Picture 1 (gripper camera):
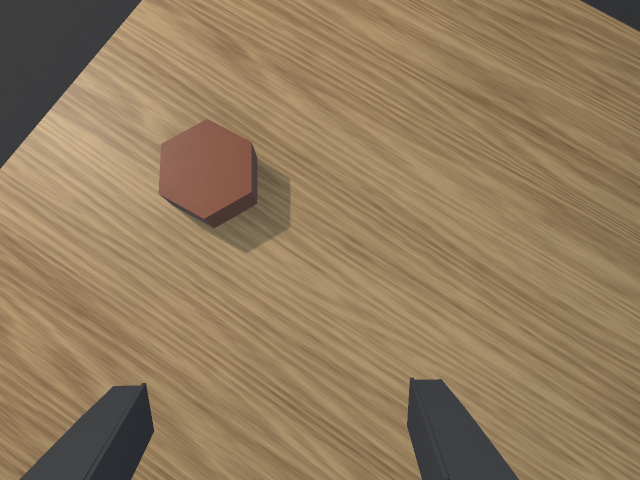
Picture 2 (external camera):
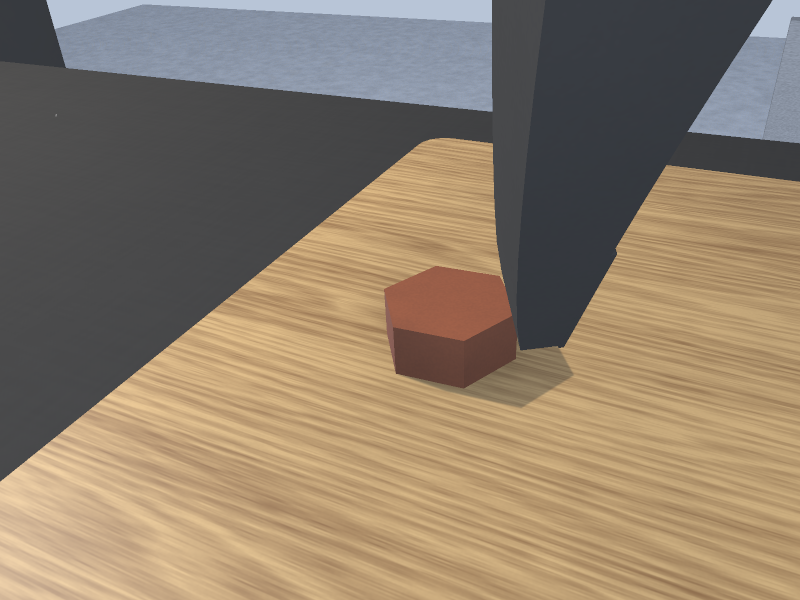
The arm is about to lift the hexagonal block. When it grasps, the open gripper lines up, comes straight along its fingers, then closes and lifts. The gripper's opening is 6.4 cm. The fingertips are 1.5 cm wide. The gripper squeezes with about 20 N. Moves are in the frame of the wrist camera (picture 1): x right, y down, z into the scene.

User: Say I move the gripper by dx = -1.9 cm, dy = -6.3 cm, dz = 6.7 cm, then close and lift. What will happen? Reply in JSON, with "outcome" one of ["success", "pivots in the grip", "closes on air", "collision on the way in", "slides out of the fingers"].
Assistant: {"outcome": "collision on the way in"}

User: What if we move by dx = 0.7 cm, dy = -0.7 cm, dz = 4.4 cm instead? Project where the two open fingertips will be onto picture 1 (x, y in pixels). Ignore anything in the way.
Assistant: (220, 336) and (402, 333)

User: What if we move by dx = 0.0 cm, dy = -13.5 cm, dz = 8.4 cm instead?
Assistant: (225, 30) and (369, 28)

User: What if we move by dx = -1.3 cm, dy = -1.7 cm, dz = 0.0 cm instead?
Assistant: (99, 338) and (357, 333)

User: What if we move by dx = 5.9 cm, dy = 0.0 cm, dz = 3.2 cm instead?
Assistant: (372, 368) and (570, 364)

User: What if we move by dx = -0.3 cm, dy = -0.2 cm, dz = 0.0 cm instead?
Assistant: (138, 397) and (396, 392)
